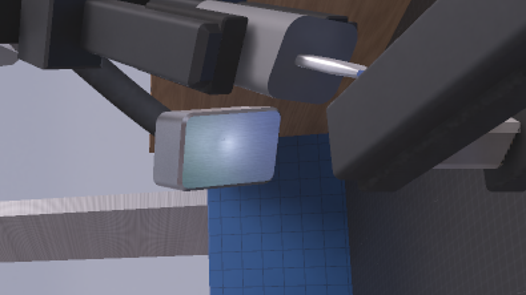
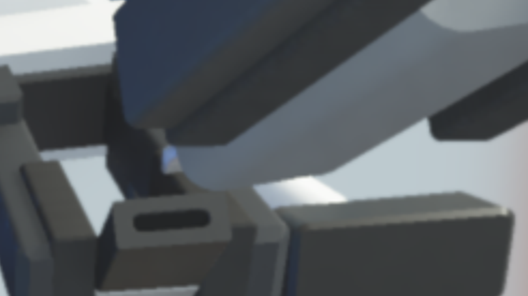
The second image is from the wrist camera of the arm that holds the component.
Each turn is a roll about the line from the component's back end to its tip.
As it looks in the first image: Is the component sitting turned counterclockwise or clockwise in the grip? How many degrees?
Clockwise, 8°
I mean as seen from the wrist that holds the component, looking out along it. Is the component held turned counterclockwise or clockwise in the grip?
Counterclockwise
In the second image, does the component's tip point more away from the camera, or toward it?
Away
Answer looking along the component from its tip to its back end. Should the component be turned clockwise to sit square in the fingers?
No
